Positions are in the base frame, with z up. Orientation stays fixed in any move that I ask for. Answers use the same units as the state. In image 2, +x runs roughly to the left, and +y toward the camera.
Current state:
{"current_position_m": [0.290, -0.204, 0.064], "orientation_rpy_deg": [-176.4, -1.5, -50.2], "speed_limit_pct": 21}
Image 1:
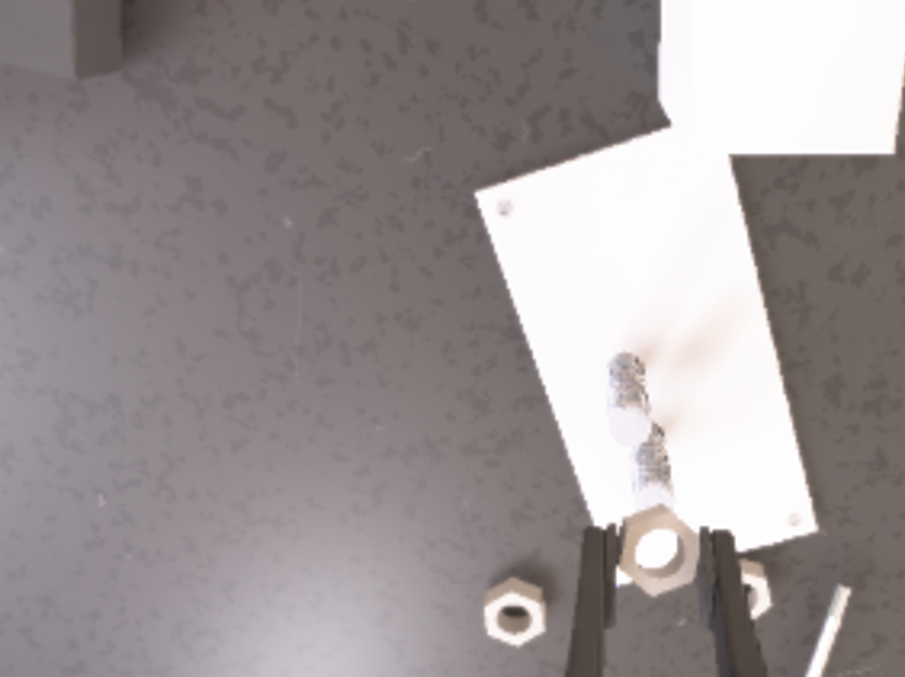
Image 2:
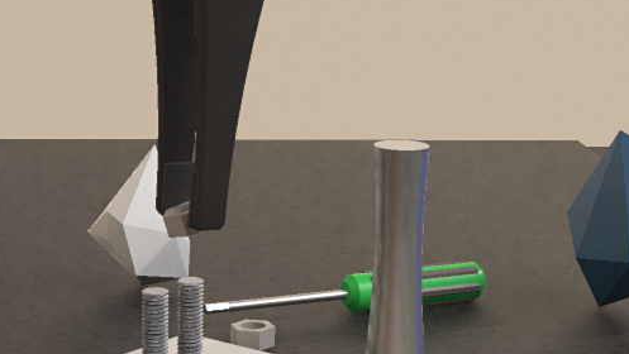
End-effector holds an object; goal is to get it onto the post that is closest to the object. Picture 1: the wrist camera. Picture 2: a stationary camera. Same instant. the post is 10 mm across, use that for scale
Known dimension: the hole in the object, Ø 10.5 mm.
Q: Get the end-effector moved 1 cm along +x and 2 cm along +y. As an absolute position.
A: [0.300, -0.184, 0.064]
